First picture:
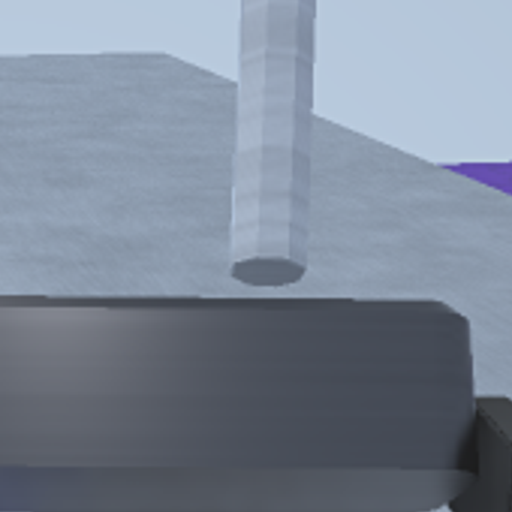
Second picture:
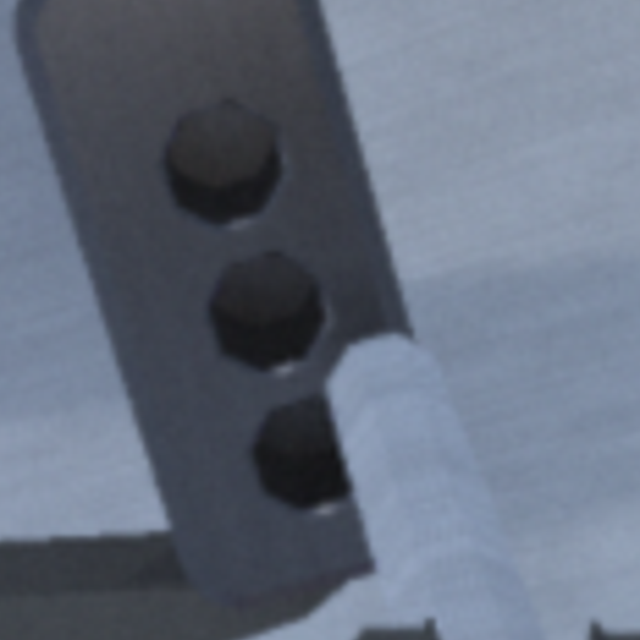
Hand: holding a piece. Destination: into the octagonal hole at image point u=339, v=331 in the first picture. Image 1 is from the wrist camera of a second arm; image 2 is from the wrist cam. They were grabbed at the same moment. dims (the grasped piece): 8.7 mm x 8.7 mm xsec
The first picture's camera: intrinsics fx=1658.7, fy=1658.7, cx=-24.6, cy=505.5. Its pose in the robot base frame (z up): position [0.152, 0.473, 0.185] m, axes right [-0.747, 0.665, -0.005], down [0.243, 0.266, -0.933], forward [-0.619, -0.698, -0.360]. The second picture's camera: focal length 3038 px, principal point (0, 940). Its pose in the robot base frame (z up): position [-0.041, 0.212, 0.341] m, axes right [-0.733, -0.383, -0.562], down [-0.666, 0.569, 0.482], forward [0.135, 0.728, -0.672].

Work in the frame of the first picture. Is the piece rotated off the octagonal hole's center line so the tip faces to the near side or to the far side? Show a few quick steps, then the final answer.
Tip at (267, 273)
30 mm back along its center line: (276, 43)
If it were straight, that would be at (259, 40)
The difference has a component of 3.7 px to the far side
At about 3.88 px/mm, that's 3.7 / 3.88 = 1.0 mm
Its tail end leans asin(1.0 / 30) = 2° that way, so its tip points to the near side
So: Near side
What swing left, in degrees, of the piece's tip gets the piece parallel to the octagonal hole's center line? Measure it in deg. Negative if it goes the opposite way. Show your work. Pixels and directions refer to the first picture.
Tip at (267, 273)
30 mm back along its center line: (276, 43)
If it were straight, that would be at (259, 40)
The difference has a component of 16.9 px right
At about 8.33 px/mm, that's 16.9 / 8.33 = 2.0 mm
Its tail end leans asin(2.0 / 30) = 4° that way, so its tip points left
So: -4
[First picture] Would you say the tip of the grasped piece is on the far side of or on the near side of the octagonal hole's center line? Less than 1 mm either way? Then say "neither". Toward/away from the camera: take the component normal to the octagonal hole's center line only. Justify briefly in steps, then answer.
The first picture: tip at (267, 273), octagonal hole at (339, 331)
The second picture: tip at (384, 388), octagonal hole at (310, 457)
Let g be the gap along the axis, d the offset away from the first picture's camera, and s the offset to the right in the first picture
s ≈ -7.9 mm
In the first picture it looks 7.4 mm out along the axis: 0.95 g - 0.3 d - 0.01 s = 7.4
In the second picture it looks 6.7 mm across the axis (right is positive): 0.99 d - 0.11 s = 6.7
Solving: g = 9.6 mm, d = 5.9 mm
So: Far side
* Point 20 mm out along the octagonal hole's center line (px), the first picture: (332, 166)
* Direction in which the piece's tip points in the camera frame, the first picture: [-0.08, 0.97, -0.23]
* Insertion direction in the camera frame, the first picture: [0.00, 0.98, -0.21]
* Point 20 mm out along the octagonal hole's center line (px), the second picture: (322, 528)
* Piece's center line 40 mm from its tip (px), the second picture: (446, 574)
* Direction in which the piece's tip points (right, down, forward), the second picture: [0.01, -0.48, 0.88]
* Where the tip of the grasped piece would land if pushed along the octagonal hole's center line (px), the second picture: (376, 359)
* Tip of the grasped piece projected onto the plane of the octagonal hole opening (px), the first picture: (270, 351)
